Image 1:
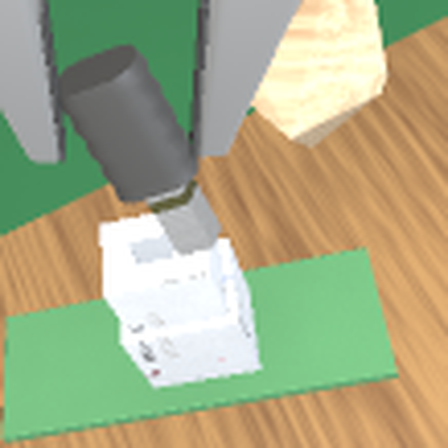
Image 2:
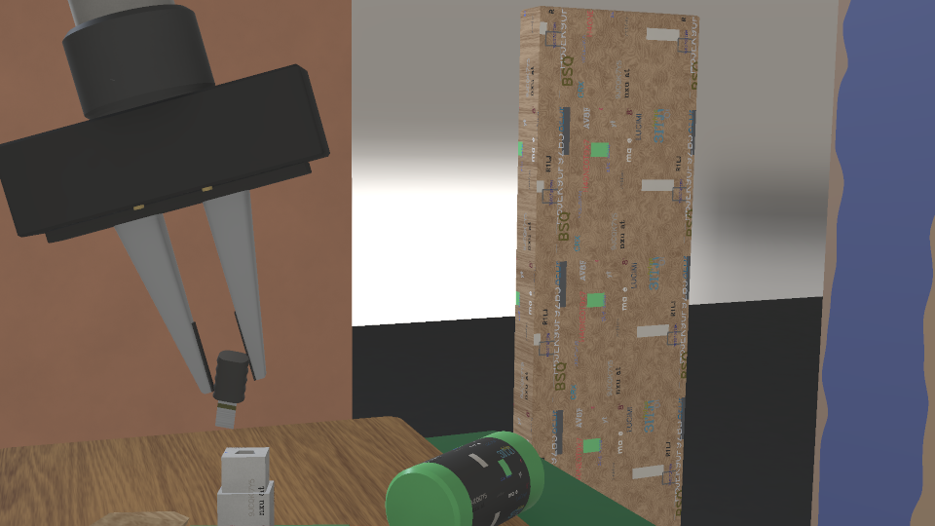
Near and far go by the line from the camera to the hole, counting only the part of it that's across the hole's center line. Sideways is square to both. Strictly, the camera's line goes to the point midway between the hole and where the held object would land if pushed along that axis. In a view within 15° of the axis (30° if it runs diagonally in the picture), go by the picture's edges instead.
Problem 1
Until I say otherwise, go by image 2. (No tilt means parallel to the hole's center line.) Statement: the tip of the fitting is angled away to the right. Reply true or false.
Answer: false
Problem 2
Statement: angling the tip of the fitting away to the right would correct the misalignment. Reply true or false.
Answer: true
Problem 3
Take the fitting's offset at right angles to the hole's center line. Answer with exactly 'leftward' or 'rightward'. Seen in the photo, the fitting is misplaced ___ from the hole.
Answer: leftward
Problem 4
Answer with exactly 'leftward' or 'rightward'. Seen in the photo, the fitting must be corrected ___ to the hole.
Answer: rightward
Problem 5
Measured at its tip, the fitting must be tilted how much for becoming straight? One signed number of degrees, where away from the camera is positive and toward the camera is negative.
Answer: -18°
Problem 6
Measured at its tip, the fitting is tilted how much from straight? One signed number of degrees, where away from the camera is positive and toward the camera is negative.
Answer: +18°
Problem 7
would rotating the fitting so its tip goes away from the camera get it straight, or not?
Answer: no
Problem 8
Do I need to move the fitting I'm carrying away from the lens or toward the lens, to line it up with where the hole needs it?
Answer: I need to move it toward the lens.
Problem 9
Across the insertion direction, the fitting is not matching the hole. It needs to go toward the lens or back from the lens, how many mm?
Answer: Toward the lens, 9.5 mm.
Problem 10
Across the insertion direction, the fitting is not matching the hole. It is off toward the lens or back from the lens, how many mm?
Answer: Back from the lens, 9.5 mm.
